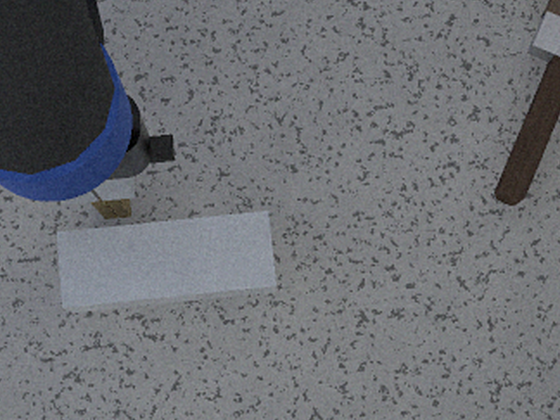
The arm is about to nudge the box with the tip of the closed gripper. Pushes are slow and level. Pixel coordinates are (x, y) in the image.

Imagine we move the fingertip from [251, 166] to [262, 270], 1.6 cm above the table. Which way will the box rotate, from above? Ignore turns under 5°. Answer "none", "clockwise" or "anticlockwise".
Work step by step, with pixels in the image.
In the image, it goes mostly down.
The center of mass is at [168, 263].
The push's line passes right of the center of mass.
Pushing down, right of the center of mass, turns it clockwise.
Answer: clockwise
